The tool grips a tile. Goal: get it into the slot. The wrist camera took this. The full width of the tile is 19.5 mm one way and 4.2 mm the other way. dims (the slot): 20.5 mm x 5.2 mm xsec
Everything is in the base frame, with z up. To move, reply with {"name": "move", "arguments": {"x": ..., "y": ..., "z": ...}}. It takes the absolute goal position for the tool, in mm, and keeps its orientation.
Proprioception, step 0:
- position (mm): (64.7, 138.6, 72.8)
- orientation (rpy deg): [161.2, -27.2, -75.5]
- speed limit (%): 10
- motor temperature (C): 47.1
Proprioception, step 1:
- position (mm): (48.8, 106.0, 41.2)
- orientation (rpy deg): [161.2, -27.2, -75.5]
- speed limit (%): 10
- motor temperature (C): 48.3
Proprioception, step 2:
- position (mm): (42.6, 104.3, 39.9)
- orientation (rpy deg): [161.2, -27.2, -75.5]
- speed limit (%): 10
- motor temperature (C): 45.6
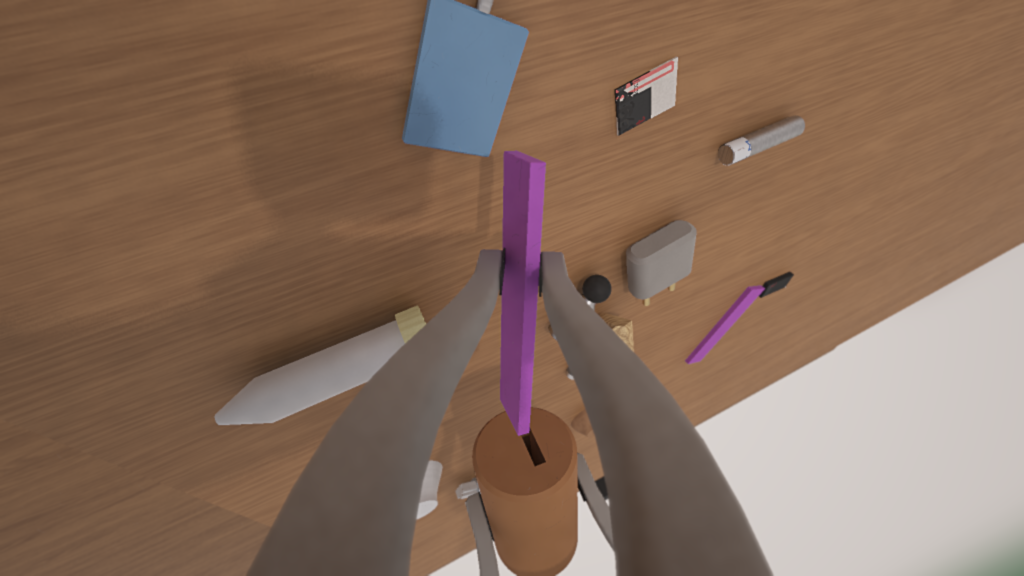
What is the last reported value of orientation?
[161.2, -27.2, -75.5]

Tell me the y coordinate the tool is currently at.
104.3

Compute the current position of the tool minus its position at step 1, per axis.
(-6.2, -1.7, -1.3)
